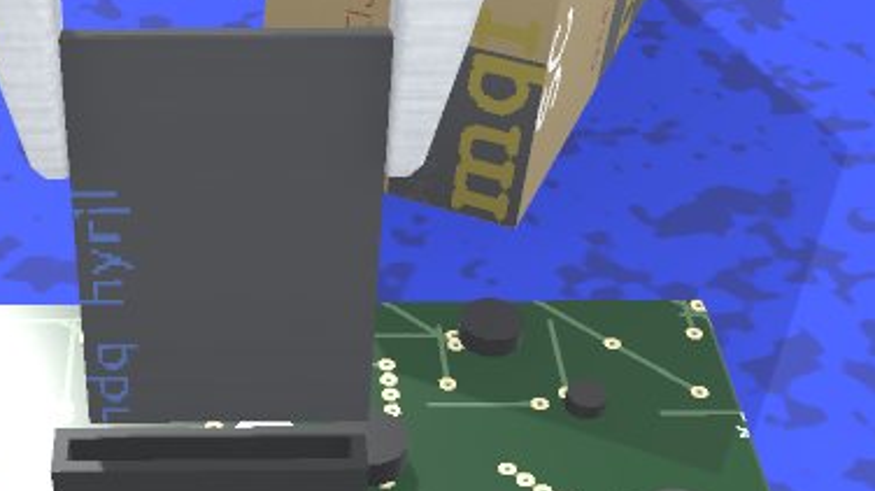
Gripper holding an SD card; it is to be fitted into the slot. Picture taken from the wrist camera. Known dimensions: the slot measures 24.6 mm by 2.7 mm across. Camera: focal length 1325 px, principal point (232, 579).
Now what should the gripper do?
Swing the SD card's back end 14° towards the camera, pivoting on its lower end. Move the SD card 2 mm left and 2 mm towards the camera. Then guide it straight in.
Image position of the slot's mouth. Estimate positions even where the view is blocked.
(209, 448)
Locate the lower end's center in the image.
(228, 417)
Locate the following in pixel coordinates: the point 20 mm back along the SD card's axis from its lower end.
(227, 193)
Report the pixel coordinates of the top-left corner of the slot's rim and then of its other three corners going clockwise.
(68, 438), (350, 436), (352, 458), (66, 460)
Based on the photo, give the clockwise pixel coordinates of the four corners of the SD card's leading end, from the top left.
(91, 412), (366, 410), (368, 422), (89, 424)
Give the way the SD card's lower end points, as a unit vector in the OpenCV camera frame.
[0.00, 0.80, 0.61]
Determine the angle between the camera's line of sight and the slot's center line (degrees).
44
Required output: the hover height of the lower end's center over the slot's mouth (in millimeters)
2
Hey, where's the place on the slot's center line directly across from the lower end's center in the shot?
(209, 435)
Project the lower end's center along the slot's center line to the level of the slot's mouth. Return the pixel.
(229, 430)
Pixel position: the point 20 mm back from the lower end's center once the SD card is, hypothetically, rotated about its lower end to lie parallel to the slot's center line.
(227, 224)
